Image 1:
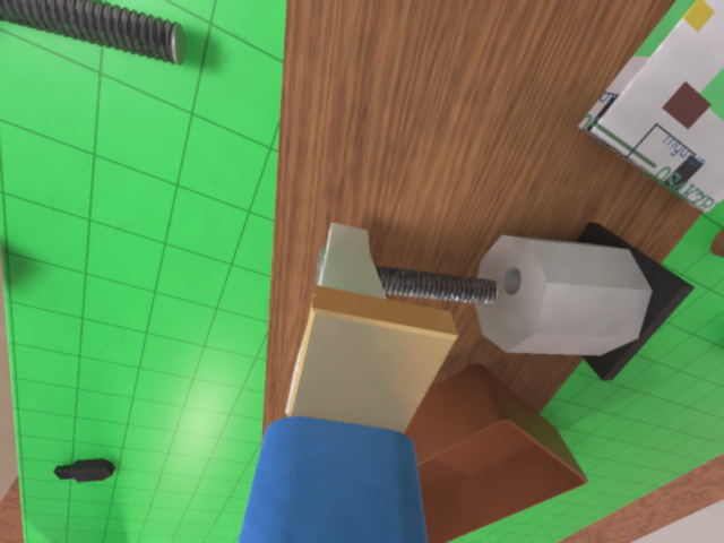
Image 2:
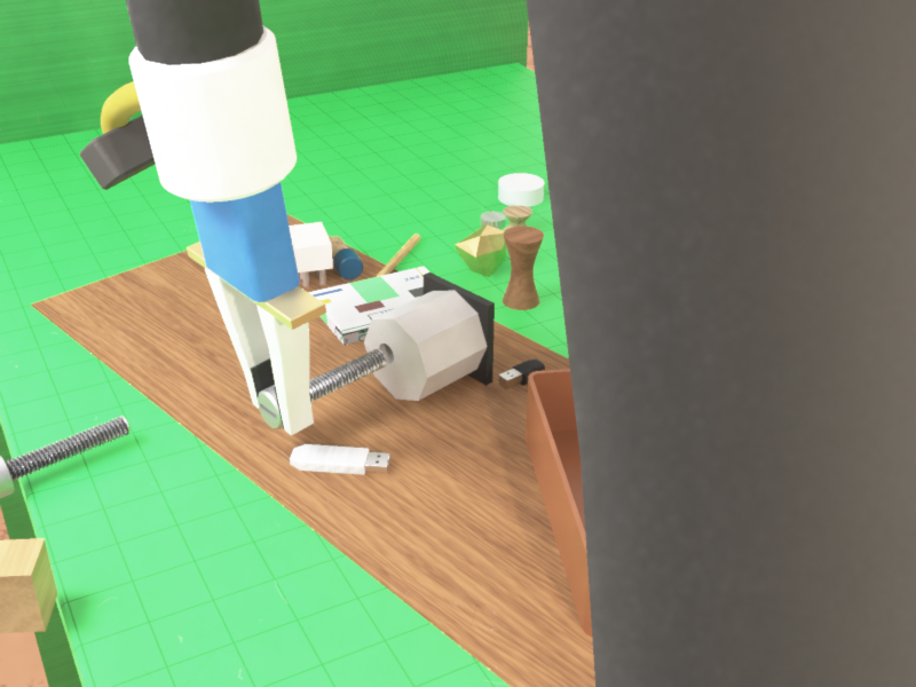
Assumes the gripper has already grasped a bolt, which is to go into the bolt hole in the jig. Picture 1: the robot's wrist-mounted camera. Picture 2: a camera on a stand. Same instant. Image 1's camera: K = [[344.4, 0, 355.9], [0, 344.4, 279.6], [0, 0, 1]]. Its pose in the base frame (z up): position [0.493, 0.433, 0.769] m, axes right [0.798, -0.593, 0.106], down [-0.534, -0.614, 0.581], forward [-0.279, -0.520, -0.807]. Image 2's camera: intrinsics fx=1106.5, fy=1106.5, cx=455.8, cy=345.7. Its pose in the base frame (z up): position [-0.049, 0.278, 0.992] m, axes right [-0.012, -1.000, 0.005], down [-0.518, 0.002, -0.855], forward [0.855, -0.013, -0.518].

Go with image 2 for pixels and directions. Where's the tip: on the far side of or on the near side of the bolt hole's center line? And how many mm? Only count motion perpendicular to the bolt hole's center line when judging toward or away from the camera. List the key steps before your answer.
Image 2: tip at (380, 357), bolt hole at (386, 353)
Image 1: tip at (492, 292), bolt hole at (511, 280)
Let g be the gap along the axis, d the offset away from image 2's camera, and s the offset downward in image 2
s ≈ 0.7 mm
In image 2 it looks 4.2 mm out along the axis: 0.83 g + 0.56 d = 4.2
In image 1 it looks 6.2 mm across the axis (down is positive): -0.99 d + 0.11 s = 6.2
Solving: g = 9.2 mm, d = -6.2 mm
Answer: 6.2 mm to the near side
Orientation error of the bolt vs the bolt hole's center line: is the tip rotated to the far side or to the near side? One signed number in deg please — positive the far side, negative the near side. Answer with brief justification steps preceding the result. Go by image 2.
If it were straight, the bolt would be seen about 56° from end-on
It's seen about 59° from end-on
Its rear end leans 59 - 56 = 3° to the far side, so its tip points to the near side
Answer: -3
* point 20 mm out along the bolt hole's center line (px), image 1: (470, 277)
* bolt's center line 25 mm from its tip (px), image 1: (439, 286)
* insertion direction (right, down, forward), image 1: [0.98, 0.07, 0.18]
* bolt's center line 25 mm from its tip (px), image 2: (346, 374)
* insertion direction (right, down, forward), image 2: [0.71, -0.36, 0.61]
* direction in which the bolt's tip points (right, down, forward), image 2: [0.74, -0.36, 0.57]
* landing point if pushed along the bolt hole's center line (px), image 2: (392, 351)
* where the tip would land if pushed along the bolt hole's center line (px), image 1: (510, 294)
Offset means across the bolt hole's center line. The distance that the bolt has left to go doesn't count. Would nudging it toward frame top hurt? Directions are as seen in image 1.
No
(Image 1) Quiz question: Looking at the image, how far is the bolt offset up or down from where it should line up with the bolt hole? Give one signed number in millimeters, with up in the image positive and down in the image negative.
-6.2 mm
